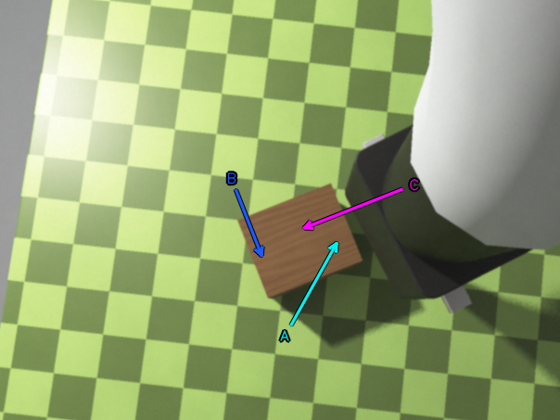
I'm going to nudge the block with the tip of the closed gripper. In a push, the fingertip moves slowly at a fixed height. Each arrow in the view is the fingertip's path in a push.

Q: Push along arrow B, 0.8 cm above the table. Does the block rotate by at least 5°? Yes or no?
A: Yes

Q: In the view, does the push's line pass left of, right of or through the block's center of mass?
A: Left of it

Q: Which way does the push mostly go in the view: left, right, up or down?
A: down
